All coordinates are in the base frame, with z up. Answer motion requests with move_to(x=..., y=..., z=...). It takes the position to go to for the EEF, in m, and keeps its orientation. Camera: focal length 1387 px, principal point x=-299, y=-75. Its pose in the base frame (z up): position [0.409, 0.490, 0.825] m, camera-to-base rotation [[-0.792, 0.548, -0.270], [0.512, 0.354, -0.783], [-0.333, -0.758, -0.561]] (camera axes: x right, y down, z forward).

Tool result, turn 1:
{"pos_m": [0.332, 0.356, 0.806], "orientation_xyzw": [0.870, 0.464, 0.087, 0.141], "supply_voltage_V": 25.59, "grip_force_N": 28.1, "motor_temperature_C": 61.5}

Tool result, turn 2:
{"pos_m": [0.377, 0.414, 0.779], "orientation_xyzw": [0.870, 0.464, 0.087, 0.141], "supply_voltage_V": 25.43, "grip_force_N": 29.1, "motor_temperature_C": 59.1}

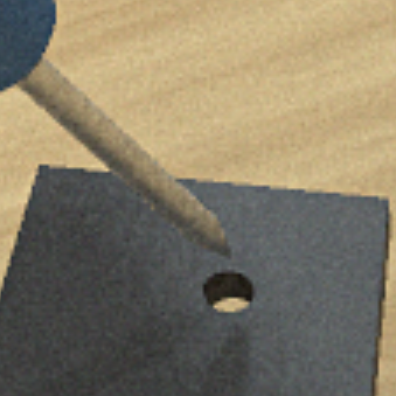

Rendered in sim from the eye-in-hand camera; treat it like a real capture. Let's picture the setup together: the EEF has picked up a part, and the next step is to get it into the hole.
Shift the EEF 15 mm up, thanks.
move_to(x=0.377, y=0.414, z=0.794)

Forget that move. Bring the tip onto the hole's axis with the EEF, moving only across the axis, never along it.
move_to(x=0.378, y=0.414, z=0.779)
